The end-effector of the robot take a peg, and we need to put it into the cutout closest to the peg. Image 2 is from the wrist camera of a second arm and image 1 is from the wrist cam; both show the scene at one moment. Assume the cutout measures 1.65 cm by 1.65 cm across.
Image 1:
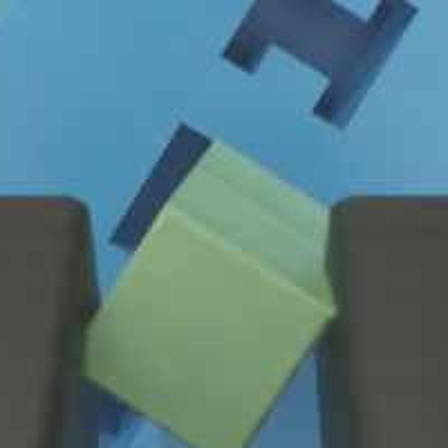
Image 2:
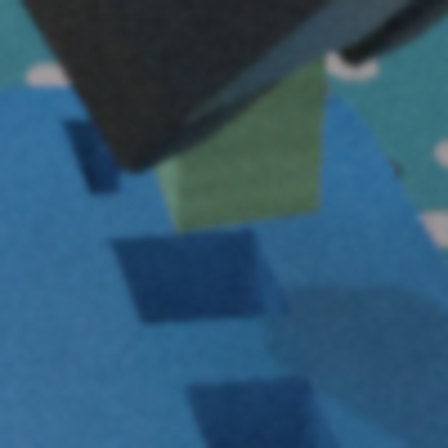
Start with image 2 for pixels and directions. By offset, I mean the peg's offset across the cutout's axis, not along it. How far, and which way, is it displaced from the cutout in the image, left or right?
2.2 mm right

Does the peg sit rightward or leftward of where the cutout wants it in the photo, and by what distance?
Rightward, 2.2 mm

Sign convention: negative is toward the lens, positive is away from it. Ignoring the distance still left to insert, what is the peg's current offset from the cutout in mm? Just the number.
3.0

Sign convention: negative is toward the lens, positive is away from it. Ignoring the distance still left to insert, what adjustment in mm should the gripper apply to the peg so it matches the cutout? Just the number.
-3.0

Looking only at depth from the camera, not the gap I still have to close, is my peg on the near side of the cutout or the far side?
It's on the far side.

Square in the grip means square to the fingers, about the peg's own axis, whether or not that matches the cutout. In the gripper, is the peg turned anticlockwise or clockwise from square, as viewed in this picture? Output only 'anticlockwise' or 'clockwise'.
clockwise

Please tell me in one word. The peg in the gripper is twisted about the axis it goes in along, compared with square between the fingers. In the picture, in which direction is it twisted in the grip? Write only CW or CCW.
CW

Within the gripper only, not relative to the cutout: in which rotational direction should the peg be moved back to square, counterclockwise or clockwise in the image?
Counterclockwise

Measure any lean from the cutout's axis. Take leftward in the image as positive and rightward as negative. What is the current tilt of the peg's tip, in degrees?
-4°

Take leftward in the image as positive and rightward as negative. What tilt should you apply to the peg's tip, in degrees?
4°

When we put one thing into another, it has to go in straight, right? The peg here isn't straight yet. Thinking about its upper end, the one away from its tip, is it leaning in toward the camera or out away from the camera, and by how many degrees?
In toward the camera, 7 degrees.

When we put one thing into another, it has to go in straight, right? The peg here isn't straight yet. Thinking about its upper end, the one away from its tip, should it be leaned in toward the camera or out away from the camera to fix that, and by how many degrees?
Out away from the camera, 7 degrees.
